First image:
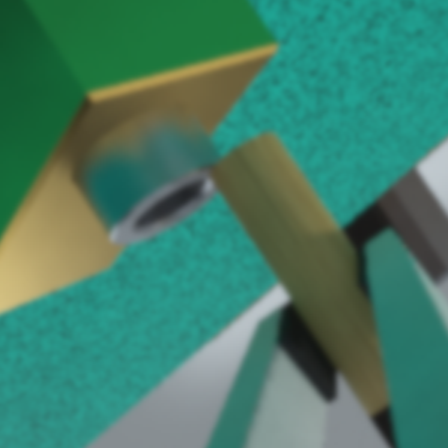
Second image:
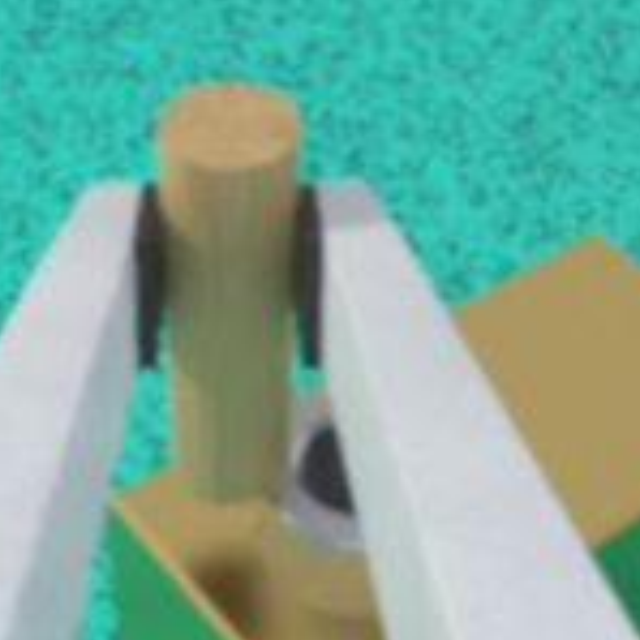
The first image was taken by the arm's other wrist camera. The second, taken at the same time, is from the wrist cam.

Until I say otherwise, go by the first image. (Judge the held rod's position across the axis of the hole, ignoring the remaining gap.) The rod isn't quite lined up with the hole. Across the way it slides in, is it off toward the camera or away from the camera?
toward
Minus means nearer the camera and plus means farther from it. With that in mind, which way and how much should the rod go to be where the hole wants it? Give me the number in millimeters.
+3 mm
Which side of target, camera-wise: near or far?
Near.
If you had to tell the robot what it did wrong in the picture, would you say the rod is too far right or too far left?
I'd say it's too far right.
